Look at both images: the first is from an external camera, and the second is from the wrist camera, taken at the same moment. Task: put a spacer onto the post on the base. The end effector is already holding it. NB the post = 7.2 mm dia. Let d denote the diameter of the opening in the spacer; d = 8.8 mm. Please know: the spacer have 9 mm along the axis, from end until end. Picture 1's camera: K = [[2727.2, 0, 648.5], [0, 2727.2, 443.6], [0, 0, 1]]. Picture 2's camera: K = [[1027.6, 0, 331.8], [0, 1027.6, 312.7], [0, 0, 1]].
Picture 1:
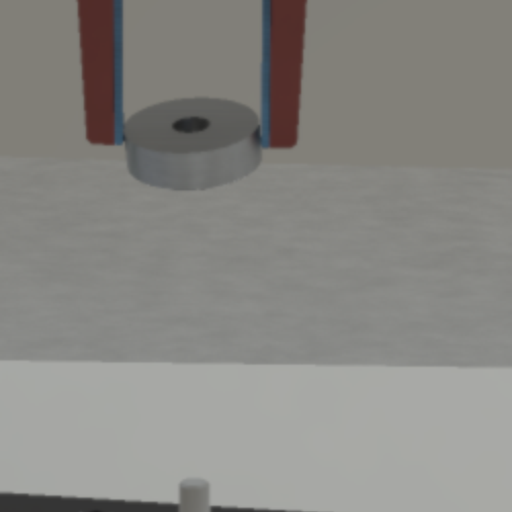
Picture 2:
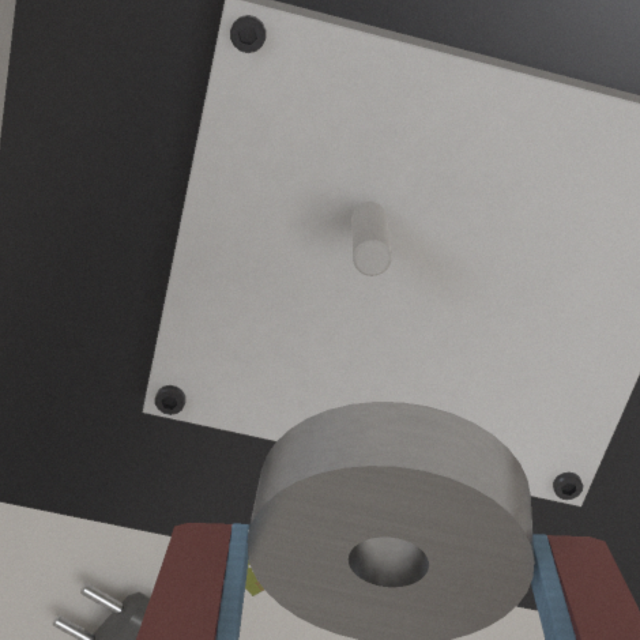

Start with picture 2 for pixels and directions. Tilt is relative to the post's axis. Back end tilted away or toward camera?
away
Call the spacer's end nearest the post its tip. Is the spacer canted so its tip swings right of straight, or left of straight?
Right
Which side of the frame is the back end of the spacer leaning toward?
Left
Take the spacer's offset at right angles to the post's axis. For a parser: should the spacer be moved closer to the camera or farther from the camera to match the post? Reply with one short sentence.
It should be moved farther from the camera.
